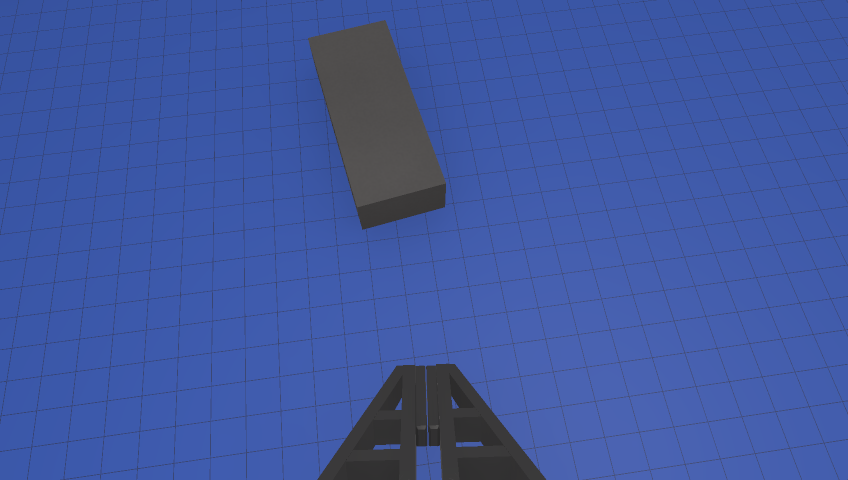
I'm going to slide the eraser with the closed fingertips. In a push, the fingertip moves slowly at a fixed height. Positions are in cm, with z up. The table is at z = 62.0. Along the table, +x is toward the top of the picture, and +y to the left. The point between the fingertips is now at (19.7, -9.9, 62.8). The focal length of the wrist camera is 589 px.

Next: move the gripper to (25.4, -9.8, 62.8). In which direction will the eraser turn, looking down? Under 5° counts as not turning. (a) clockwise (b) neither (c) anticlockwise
c
